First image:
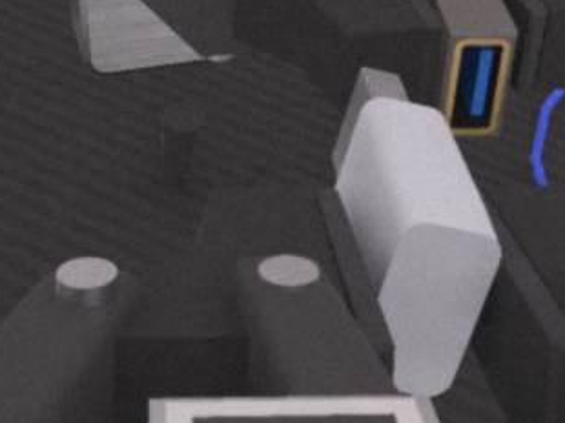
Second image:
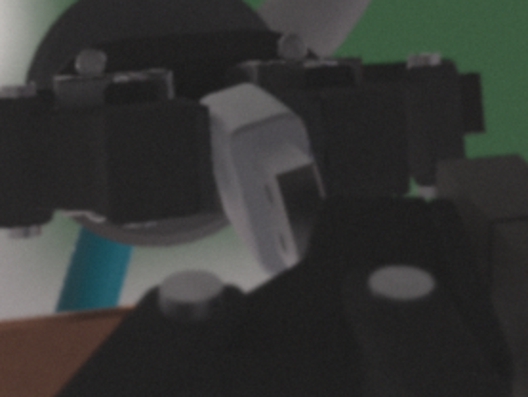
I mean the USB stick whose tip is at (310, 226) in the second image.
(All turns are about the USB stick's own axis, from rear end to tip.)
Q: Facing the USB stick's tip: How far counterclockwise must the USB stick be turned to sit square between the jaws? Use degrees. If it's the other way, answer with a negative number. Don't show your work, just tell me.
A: -14

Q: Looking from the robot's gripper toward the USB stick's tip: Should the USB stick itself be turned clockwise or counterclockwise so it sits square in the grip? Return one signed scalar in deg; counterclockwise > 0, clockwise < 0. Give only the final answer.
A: 14

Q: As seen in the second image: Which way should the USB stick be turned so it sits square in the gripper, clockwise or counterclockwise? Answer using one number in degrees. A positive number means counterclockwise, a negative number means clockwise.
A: -14

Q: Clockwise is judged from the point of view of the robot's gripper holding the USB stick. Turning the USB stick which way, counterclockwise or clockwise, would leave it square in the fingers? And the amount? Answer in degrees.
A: 14° counterclockwise
